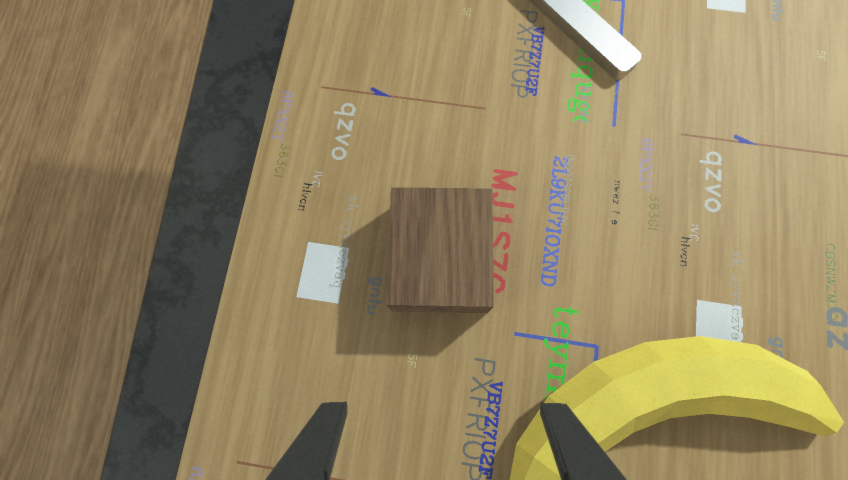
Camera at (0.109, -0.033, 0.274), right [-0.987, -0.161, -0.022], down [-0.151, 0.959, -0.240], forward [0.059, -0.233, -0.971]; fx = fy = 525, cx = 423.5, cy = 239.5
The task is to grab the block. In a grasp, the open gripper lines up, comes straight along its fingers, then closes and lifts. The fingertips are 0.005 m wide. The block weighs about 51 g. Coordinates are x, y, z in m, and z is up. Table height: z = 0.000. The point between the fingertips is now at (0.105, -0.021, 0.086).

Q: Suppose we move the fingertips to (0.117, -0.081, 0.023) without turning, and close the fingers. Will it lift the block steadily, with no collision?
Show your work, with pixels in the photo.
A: Open fingertips: (368, 266) and (503, 265)
Their height above the table: 0.023 m
Way in: clear.
The fingers overlap it by 0.008 m from their tips.
Width at the pads: 0.049 m
Once gripped, the pads press on it head-on.
Weight: about 51 g
Center of mass: (440, 251)
The pads can hold that.
Answer: Yes

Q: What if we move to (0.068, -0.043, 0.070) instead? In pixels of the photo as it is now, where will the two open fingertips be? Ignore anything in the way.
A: (459, 360) and (635, 360)

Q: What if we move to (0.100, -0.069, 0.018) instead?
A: (398, 297) and (533, 297)
